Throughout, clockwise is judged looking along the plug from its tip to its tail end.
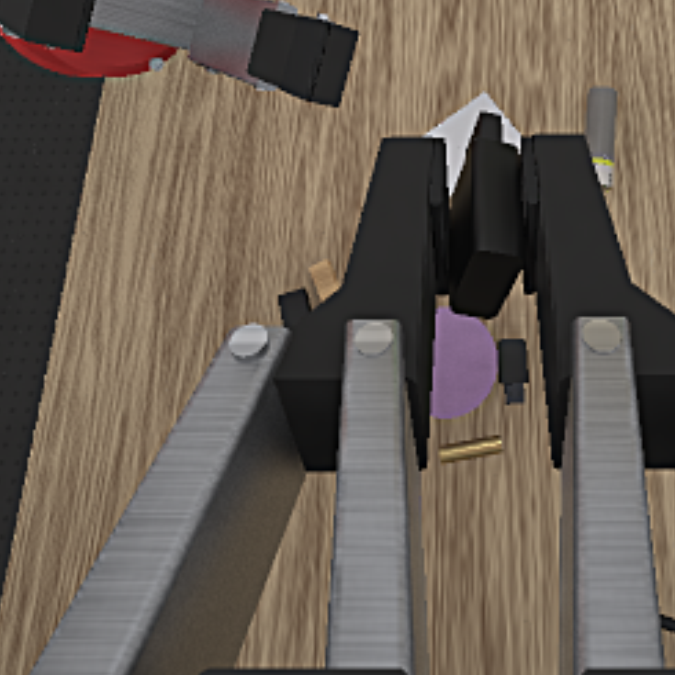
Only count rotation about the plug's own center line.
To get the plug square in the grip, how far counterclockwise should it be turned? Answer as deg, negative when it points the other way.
-17
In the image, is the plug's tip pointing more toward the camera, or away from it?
Away
